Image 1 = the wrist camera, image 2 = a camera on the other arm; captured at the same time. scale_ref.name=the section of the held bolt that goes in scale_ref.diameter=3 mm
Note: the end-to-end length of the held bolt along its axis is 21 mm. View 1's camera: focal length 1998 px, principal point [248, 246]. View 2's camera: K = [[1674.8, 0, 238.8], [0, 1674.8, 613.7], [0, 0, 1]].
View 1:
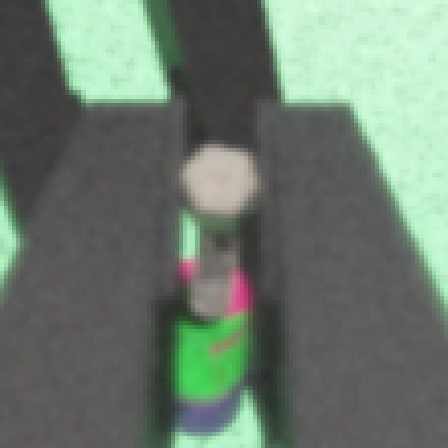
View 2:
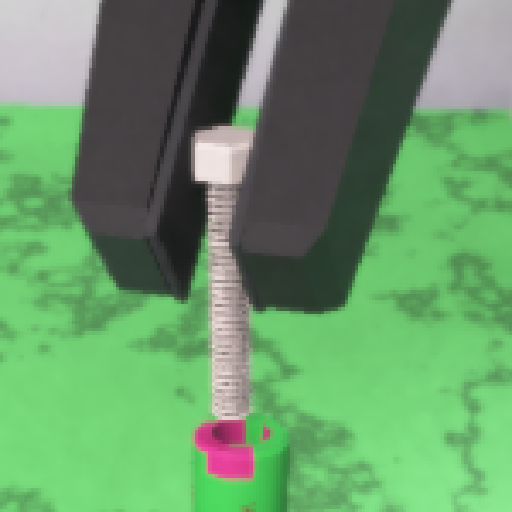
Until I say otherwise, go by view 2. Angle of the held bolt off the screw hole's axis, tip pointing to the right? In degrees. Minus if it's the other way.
1
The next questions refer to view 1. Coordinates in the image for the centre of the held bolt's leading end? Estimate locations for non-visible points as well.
[212, 299]
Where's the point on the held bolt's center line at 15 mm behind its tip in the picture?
[218, 218]
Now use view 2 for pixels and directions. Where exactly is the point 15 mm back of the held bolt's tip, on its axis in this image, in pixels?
[228, 218]
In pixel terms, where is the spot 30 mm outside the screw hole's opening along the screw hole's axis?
[247, 19]
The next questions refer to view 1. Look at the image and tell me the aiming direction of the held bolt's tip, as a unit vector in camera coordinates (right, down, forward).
[-0.04, 0.39, 0.92]
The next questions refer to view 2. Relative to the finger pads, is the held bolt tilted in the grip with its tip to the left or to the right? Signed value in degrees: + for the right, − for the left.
1
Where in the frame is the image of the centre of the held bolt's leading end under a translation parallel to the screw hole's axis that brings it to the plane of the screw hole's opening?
[231, 428]
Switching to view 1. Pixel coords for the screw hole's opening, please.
[200, 300]
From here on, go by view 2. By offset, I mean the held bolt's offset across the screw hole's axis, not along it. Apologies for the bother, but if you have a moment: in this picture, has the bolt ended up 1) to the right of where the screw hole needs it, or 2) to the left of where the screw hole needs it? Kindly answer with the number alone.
2
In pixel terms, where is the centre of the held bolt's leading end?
[231, 412]
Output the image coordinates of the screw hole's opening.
[241, 432]
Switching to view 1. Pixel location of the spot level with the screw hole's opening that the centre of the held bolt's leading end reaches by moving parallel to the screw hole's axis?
[212, 306]
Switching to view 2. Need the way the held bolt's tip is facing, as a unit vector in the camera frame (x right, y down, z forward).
[0.01, 0.84, 0.54]
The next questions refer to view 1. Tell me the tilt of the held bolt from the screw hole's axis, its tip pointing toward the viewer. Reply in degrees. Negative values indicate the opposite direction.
0
